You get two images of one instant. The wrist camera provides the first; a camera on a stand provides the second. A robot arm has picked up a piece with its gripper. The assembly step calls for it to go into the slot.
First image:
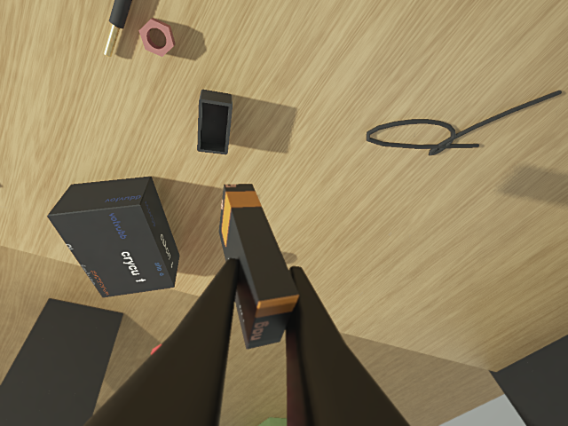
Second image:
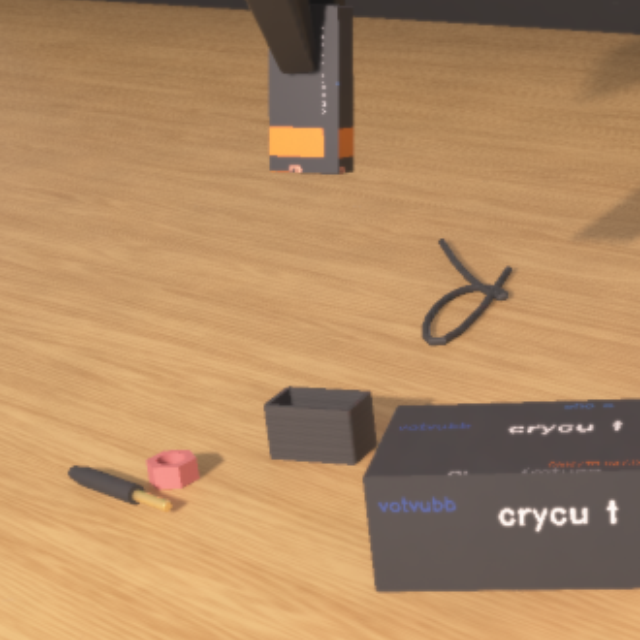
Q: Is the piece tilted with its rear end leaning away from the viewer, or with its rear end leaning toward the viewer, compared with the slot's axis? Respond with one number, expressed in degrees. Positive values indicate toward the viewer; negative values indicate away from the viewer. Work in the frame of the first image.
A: -3
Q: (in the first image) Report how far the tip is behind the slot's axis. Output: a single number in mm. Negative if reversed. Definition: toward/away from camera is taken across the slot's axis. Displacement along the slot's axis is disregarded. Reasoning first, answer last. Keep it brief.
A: The first image: tip at (234, 208), slot at (214, 128)
The second image: tip at (311, 172), slot at (317, 398)
Let g be the gap along the axis, d the offset away from the first image's camera, and s the offset to the right in the first image
s ≈ 10.9 mm
In the first image it looks 32.7 mm out along the axis: 0.37 g + 0.92 d - 0.07 s = 32.7
In the second image it looks 78.8 mm out along the axis: 0.94 g - 0.14 d + 0.31 s = 78.8
Solving: g = 80.8 mm, d = 3.9 mm
=> 3.9
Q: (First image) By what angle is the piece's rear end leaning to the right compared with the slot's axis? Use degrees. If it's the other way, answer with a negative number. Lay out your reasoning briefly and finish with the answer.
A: Tip at (234, 208)
50 mm back along its center line: (265, 305)
If it were straight, that would be at (239, 304)
The difference has a component of 26.8 px to the right
At about 3.16 px/mm, that's 26.8 / 3.16 = 8.5 mm
Its rear end leans asin(8.5 / 50) = 10° that way, so its tip points to the left
=> 10
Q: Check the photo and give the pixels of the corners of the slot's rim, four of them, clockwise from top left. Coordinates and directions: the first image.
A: (201, 102), (229, 106), (225, 152), (200, 149)
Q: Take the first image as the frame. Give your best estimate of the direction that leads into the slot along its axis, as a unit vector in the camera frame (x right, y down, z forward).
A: [-0.16, -0.61, 0.78]
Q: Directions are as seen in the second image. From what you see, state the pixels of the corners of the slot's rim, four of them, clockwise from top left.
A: (268, 404), (289, 388), (365, 392), (346, 409)
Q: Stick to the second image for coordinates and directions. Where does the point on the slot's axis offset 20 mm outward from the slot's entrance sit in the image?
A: (311, 346)
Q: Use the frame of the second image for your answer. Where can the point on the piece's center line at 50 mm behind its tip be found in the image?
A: (310, 25)
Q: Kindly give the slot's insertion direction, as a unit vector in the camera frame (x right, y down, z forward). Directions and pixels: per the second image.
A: [0.08, 0.93, 0.35]
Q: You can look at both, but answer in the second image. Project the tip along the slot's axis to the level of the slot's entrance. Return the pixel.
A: (337, 388)
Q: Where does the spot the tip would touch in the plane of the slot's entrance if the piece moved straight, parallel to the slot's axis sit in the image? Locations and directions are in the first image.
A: (231, 134)
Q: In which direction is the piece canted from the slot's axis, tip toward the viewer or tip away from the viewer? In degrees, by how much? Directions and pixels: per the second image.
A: toward, 8°
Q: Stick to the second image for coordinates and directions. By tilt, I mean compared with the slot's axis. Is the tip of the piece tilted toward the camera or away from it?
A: toward
